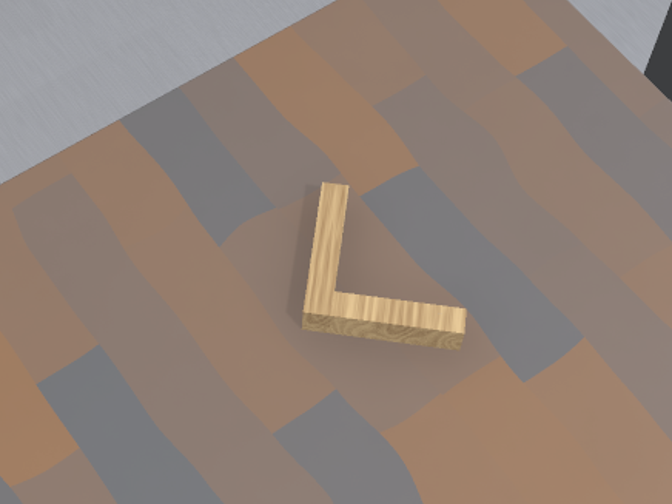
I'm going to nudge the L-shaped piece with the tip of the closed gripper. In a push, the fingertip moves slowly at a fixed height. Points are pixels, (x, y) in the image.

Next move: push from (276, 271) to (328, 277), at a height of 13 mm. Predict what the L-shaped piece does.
It slides along with almost no turn.
